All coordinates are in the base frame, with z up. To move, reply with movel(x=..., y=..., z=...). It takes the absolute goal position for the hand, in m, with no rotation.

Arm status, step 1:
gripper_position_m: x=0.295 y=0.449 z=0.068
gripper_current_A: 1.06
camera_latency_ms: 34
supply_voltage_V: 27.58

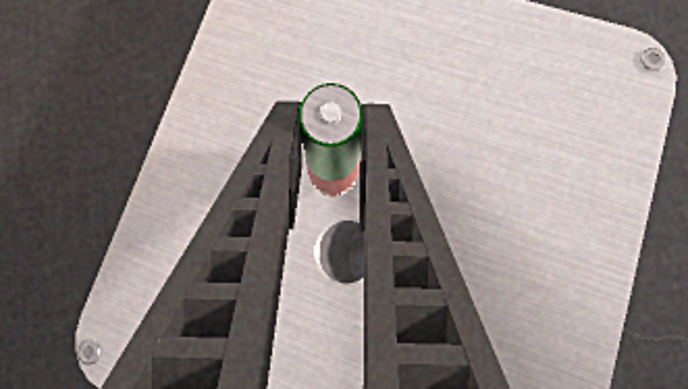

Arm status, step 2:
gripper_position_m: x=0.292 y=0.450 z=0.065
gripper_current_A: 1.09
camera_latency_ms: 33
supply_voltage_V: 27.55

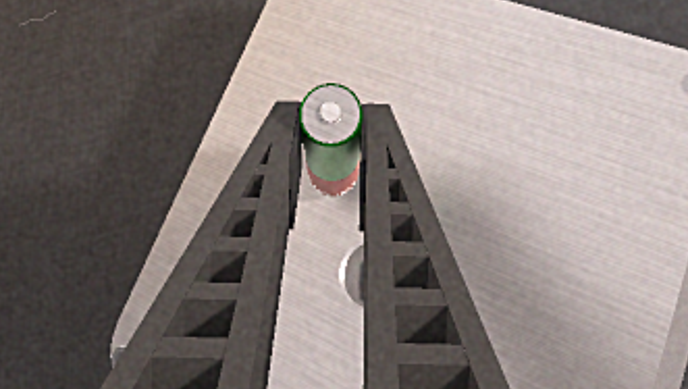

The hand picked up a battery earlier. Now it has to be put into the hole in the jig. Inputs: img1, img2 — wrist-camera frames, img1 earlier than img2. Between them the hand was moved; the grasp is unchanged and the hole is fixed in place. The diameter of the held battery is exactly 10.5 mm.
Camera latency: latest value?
33 ms
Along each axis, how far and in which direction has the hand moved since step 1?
x=-0.003 y=0.001 z=-0.003
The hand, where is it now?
x=0.292 y=0.450 z=0.065
